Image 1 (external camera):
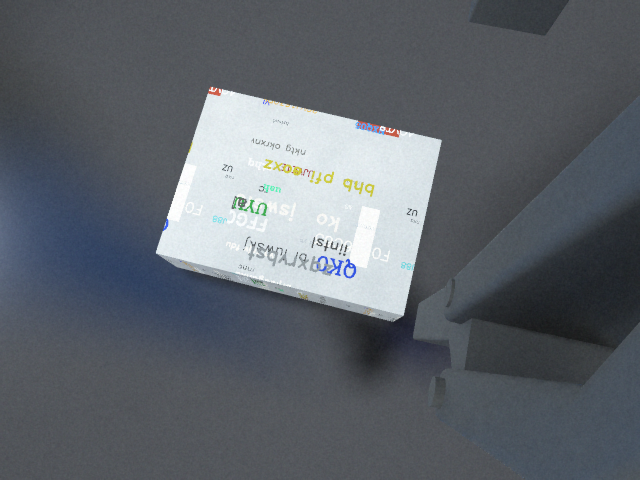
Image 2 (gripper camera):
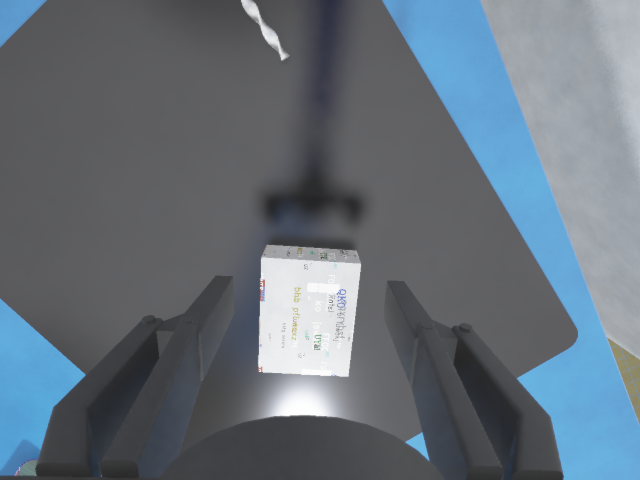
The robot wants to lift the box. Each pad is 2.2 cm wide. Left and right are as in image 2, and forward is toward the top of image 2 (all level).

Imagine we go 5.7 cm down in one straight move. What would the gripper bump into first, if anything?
Nothing
